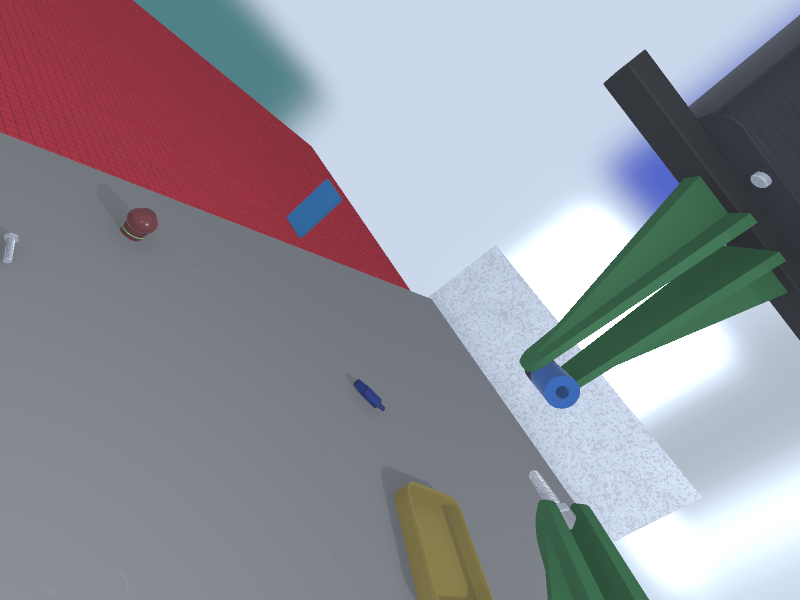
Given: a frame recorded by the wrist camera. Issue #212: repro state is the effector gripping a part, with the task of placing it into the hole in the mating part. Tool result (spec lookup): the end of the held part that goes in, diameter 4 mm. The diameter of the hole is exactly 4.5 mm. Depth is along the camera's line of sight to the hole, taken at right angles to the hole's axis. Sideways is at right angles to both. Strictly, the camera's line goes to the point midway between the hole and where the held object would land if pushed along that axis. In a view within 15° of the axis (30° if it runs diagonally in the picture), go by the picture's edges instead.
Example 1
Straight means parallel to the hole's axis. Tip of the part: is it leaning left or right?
Left.

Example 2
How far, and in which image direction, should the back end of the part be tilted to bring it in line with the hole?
6° to the left

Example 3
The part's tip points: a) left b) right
a

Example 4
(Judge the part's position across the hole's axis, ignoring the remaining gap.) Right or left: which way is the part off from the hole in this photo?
It's off to the left.

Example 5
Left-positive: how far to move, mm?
-23 mm

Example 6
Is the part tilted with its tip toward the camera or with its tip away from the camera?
It's tilted 3° with its tip away from the camera.

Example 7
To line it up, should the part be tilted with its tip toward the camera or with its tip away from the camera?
Tilt it 3° with its tip toward the camera.

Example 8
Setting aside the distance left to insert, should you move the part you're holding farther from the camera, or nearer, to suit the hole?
Nearer

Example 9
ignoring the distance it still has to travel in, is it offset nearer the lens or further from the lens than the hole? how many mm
further from the lens, 19 mm

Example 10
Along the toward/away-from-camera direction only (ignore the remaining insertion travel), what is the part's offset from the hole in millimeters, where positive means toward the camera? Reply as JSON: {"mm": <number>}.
{"mm": -19}
